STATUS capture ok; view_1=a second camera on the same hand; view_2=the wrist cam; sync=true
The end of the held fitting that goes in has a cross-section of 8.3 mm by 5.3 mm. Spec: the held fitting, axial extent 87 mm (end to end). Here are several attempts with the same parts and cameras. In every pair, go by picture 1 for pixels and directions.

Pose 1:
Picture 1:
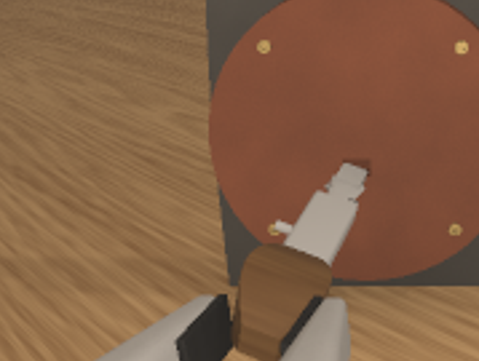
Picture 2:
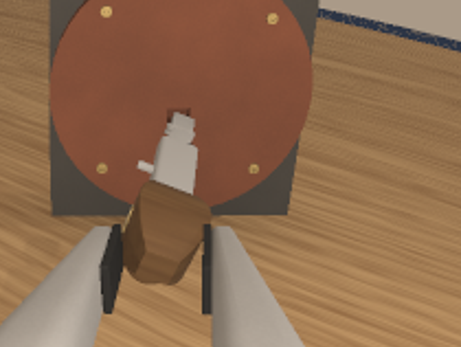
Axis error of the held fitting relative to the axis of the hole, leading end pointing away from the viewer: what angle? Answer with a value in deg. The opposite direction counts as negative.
-10
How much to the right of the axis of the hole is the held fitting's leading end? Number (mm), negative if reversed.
-0.6
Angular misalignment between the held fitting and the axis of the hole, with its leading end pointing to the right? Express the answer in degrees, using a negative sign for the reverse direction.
+10
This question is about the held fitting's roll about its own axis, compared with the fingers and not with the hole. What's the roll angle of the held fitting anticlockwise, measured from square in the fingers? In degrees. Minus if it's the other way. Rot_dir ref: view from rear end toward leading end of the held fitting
-23

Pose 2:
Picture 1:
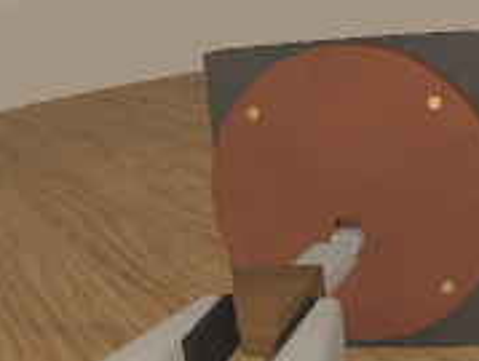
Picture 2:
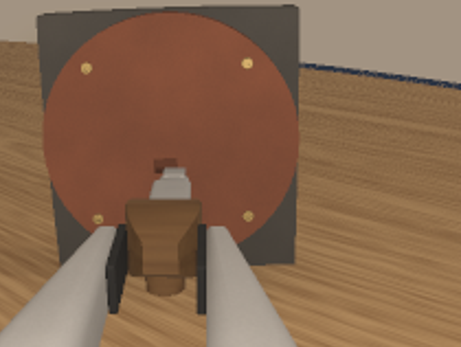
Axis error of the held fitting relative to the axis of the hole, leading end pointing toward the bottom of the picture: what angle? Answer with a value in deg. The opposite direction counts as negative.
+3
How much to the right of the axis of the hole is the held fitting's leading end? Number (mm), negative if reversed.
+4.3
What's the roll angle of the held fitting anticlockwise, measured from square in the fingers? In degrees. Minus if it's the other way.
0
